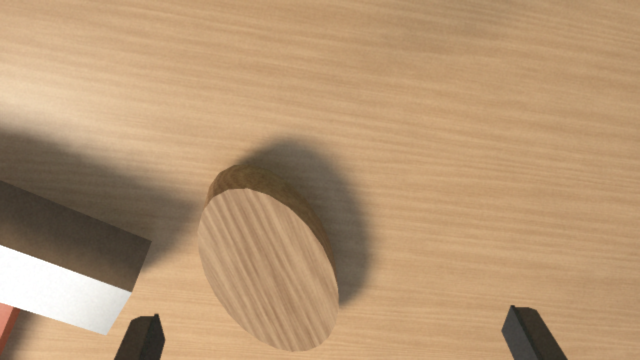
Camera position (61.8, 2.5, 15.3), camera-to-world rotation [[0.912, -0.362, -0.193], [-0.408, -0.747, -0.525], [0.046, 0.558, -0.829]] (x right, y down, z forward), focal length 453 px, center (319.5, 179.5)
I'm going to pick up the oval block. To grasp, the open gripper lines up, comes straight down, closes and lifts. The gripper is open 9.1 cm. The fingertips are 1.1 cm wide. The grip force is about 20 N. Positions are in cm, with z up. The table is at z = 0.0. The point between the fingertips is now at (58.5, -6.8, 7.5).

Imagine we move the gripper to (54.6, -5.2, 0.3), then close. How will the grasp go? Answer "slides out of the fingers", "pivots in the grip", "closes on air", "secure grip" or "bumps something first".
slides out of the fingers
